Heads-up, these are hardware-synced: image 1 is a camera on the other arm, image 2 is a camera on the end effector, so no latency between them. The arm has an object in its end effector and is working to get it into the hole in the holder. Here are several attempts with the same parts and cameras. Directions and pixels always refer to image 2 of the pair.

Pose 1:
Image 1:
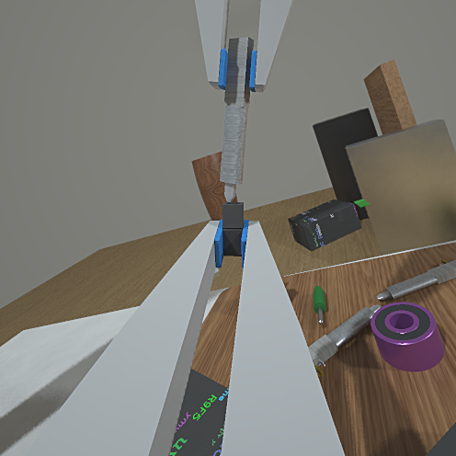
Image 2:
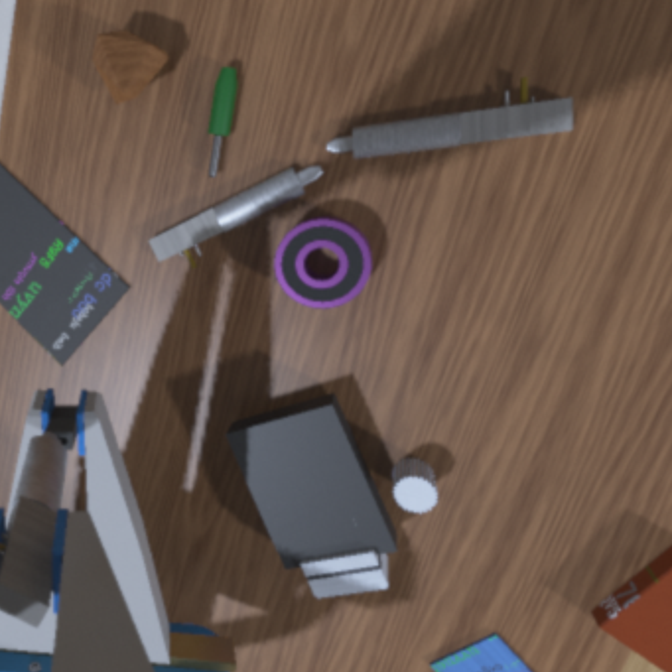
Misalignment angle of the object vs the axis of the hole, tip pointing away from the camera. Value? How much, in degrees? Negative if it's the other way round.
+2

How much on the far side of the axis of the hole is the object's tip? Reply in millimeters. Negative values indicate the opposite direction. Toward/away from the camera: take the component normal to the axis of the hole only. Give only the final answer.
-1.4

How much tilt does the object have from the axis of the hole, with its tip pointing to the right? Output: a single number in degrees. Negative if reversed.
-4

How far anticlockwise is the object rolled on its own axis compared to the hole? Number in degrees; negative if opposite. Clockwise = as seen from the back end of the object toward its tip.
-28

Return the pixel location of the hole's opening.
(58, 441)

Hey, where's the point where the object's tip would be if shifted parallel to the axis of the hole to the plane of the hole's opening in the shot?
(51, 434)

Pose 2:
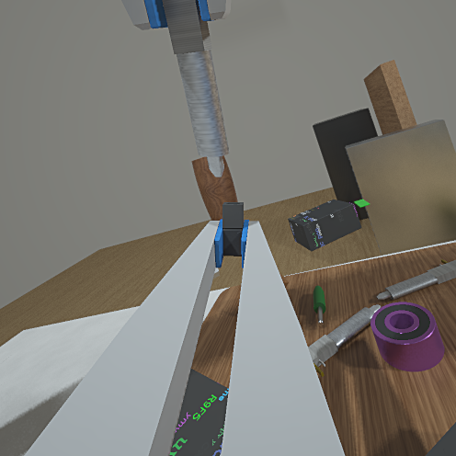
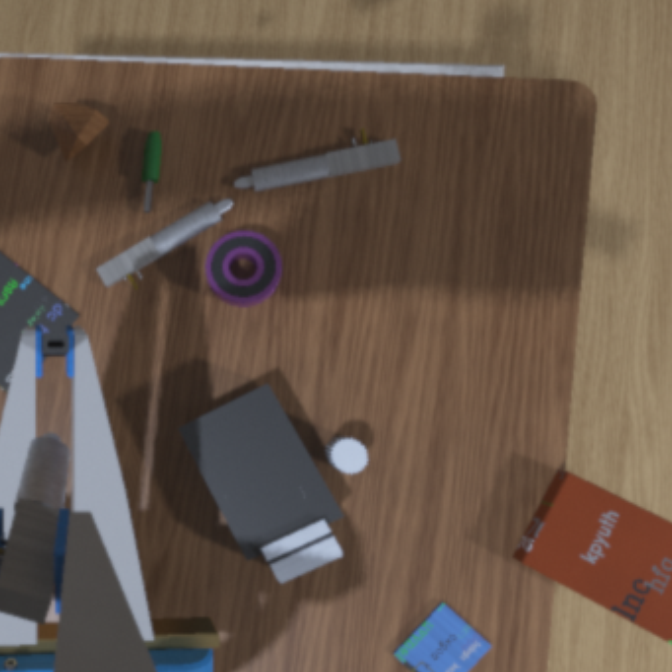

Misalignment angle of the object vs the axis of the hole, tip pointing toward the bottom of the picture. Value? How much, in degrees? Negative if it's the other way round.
-21

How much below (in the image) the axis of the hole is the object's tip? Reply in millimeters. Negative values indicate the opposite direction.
+30.0

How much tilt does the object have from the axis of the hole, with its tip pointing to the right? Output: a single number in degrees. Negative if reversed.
+6

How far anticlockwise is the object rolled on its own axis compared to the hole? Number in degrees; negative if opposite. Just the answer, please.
-17

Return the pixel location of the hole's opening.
(55, 343)

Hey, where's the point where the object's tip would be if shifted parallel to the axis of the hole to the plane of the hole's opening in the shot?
(51, 431)

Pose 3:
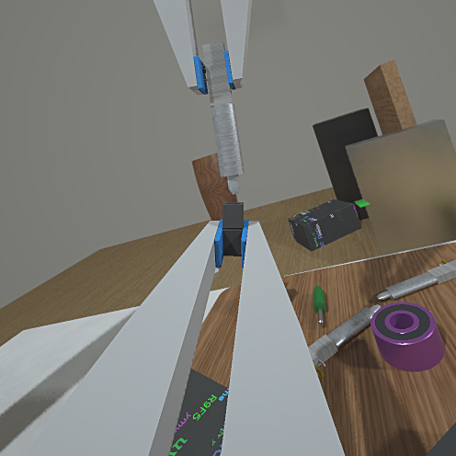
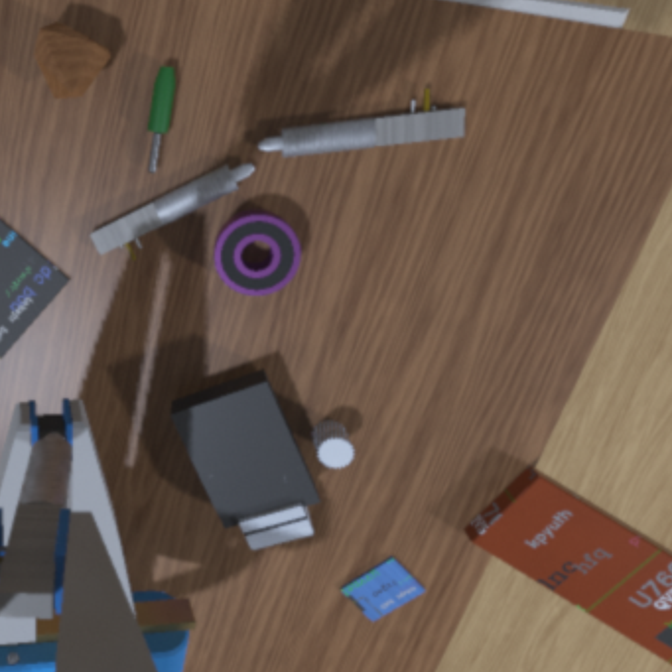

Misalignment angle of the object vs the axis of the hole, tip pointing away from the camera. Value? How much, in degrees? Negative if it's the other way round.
+6

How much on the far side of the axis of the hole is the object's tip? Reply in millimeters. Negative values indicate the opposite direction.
-8.8

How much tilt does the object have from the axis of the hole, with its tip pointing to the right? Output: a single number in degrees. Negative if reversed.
+8

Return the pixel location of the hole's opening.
(54, 455)

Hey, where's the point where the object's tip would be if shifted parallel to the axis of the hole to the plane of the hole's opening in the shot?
(54, 430)

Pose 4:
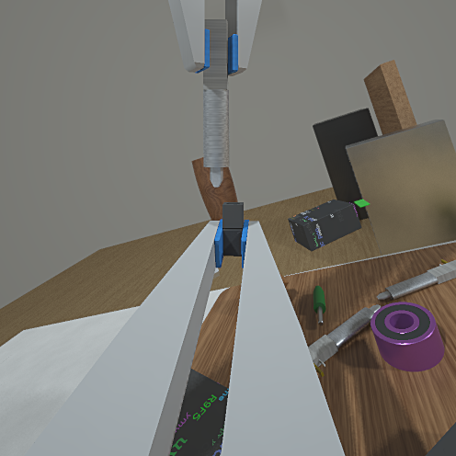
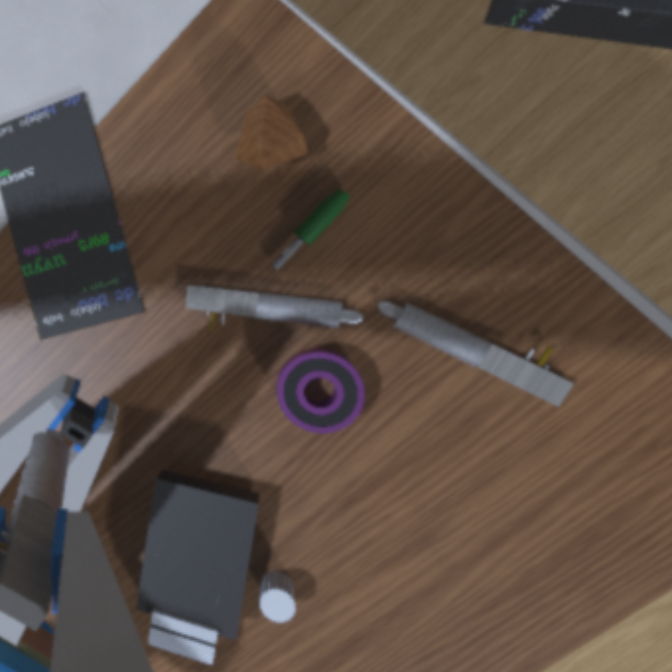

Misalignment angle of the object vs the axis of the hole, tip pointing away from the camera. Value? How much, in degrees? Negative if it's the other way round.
-1

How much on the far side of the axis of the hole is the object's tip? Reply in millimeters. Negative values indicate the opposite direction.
-3.4

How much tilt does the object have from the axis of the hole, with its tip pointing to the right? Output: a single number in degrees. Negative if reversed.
0

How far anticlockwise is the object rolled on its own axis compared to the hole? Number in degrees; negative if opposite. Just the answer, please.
+1

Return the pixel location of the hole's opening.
(76, 434)

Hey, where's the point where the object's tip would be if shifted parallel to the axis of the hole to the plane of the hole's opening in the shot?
(56, 421)

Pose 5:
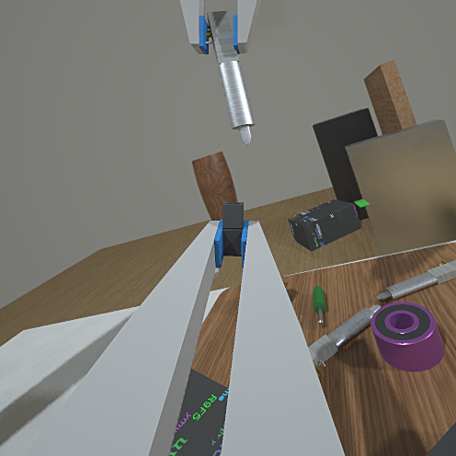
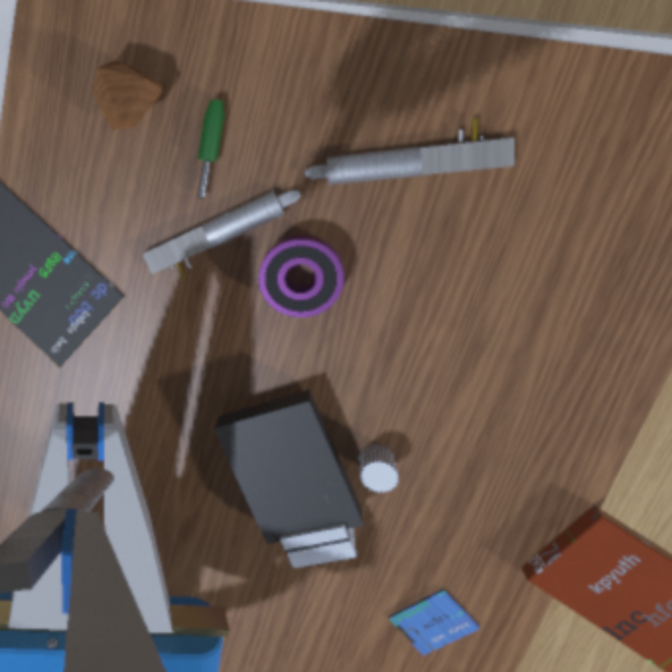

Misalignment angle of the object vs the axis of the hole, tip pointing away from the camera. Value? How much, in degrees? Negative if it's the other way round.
+14

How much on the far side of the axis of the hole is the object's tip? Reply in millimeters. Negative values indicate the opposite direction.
-8.6

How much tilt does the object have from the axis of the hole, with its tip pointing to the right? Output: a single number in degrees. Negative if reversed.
+15

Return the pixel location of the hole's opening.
(84, 451)

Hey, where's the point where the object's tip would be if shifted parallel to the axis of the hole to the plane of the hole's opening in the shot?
(102, 430)
